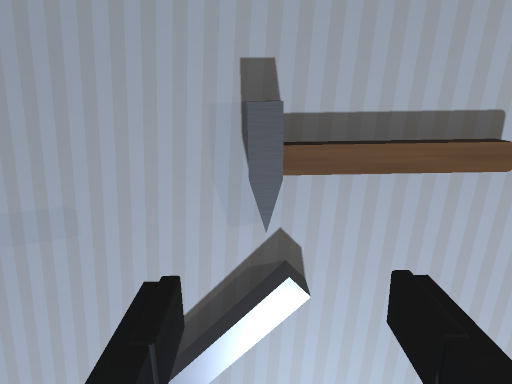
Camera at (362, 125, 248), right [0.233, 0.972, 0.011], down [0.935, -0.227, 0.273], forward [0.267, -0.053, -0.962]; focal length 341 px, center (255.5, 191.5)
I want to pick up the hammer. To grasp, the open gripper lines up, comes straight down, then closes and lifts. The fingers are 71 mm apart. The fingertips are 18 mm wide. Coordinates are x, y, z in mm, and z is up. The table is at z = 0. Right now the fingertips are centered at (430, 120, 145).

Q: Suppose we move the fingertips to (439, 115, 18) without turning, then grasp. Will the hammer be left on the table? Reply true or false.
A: false
